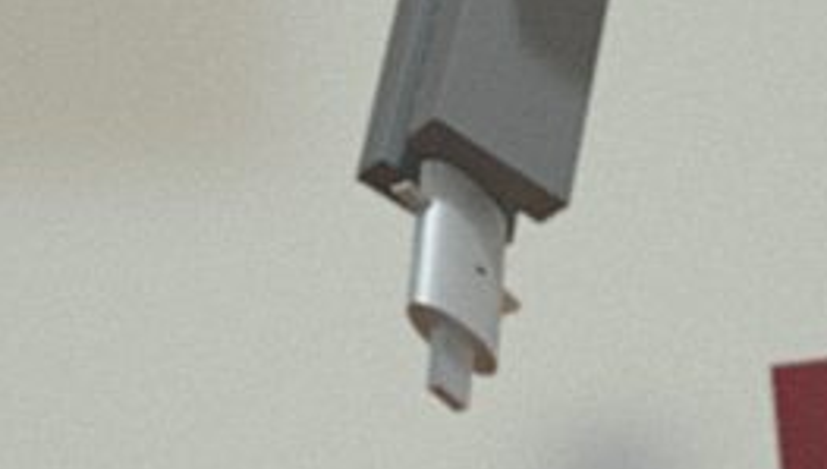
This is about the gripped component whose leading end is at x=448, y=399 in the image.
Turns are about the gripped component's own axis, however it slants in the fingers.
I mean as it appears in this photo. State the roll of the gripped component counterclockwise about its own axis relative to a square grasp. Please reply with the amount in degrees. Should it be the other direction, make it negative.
-18
